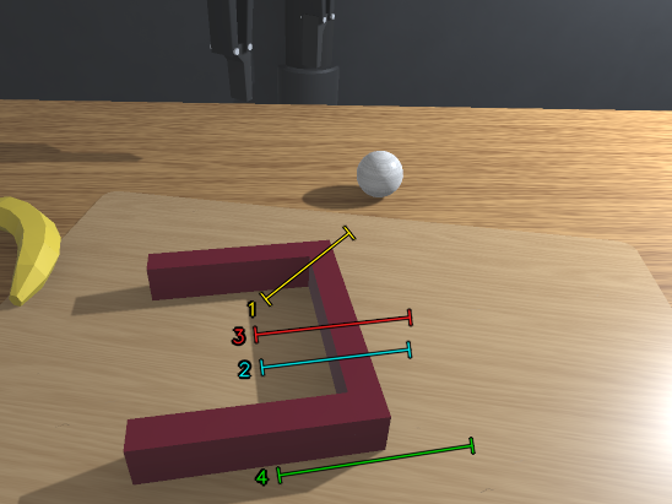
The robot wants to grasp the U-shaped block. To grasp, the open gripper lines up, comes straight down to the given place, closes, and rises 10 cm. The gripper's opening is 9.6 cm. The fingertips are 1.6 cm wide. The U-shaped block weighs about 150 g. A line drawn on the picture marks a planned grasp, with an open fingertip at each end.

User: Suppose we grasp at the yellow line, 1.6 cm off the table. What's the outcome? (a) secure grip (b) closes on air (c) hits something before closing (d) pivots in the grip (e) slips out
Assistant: a
